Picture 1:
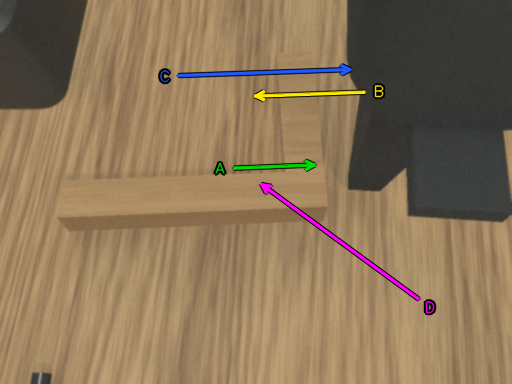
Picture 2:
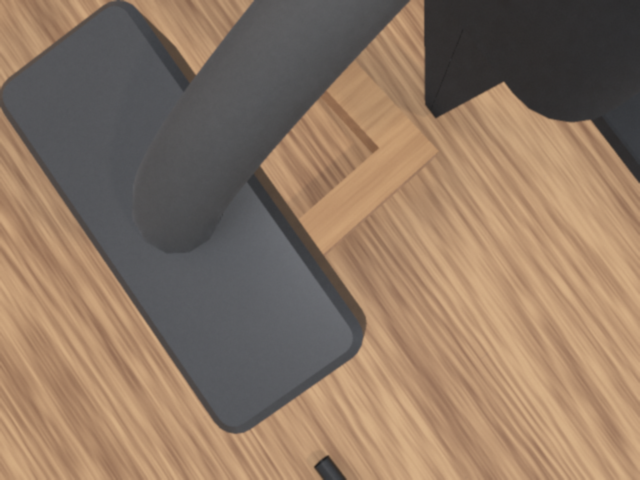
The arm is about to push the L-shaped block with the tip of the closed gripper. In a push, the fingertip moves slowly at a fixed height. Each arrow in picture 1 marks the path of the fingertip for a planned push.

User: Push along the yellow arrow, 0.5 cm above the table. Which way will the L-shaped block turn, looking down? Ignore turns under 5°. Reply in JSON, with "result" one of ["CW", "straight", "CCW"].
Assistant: {"result": "CCW"}

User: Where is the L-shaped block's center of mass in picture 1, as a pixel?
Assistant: (233, 170)
